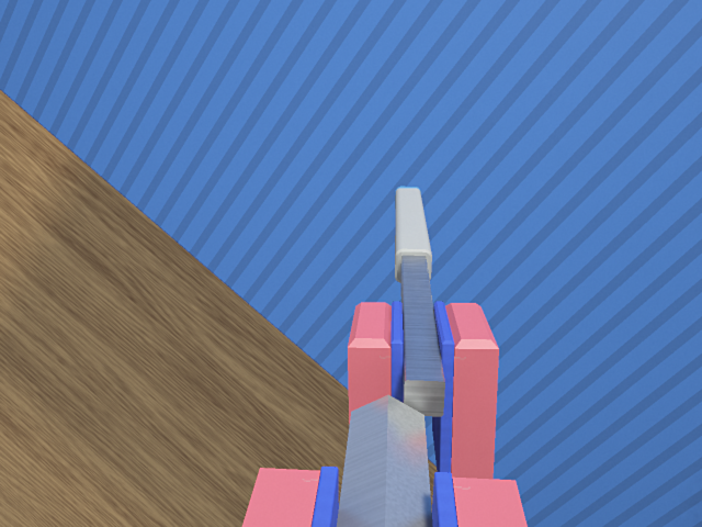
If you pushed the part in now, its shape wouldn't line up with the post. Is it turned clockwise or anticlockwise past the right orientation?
It's turned anticlockwise past it.
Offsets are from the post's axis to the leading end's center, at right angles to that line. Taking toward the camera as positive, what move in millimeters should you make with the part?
5.5 mm
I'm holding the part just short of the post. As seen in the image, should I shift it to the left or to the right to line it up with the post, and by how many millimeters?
To the right, 6.0 mm
